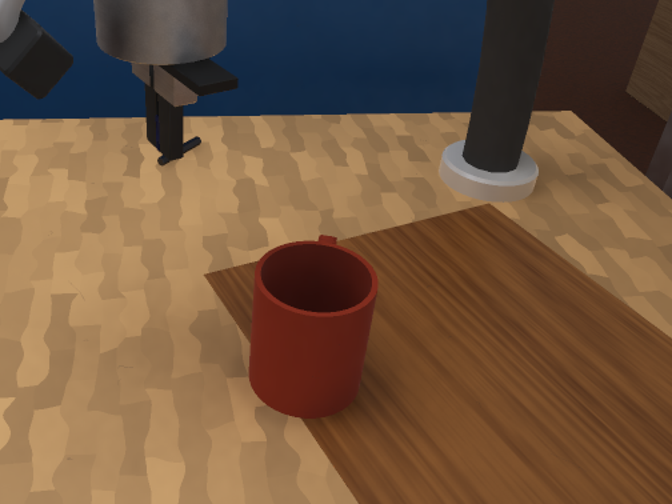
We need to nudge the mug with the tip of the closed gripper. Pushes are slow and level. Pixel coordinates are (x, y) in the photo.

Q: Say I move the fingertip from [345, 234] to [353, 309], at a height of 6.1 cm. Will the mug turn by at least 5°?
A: Yes.
